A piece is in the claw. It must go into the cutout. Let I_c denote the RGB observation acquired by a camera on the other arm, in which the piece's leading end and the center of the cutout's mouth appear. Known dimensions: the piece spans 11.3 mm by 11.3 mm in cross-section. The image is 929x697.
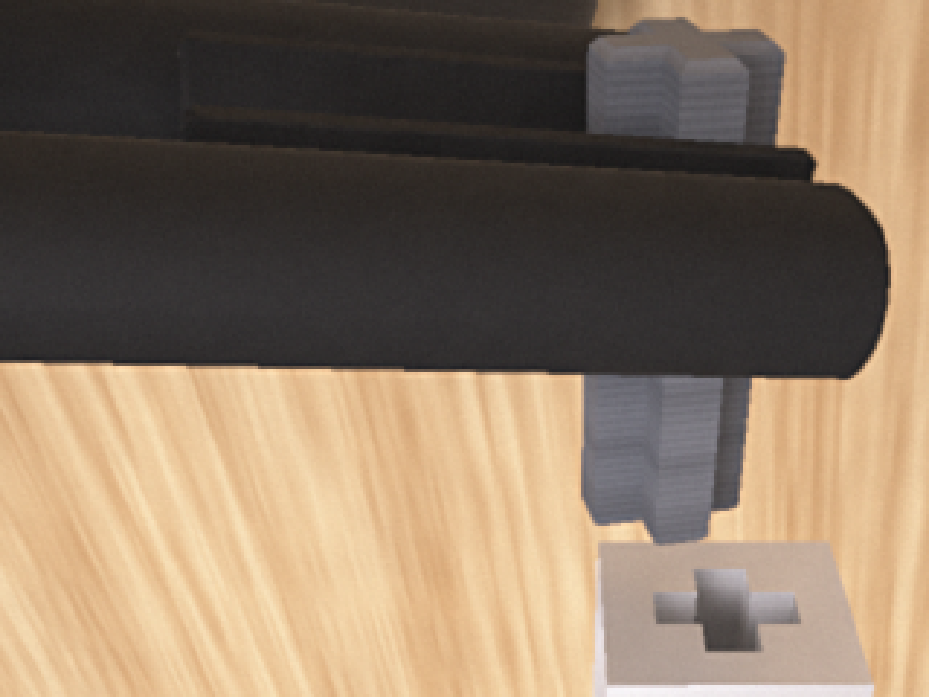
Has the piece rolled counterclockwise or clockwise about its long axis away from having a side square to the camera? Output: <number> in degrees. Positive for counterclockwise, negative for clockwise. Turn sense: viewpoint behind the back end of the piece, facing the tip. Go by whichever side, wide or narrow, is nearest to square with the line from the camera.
18
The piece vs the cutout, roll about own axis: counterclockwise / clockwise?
counterclockwise
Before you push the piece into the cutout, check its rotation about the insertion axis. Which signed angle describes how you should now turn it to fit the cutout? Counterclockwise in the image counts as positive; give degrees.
-13°
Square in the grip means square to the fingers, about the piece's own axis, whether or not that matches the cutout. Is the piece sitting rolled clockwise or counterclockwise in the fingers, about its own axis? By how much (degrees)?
0 degrees
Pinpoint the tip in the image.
(659, 508)
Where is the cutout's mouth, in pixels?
(726, 608)
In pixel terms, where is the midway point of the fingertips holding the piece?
(759, 189)
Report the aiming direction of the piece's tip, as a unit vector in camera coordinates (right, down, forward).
[-0.01, 0.78, 0.62]
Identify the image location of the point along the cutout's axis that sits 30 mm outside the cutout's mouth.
(763, 239)
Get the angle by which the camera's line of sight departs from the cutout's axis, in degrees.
55 degrees
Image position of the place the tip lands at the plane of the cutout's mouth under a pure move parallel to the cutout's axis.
(653, 606)
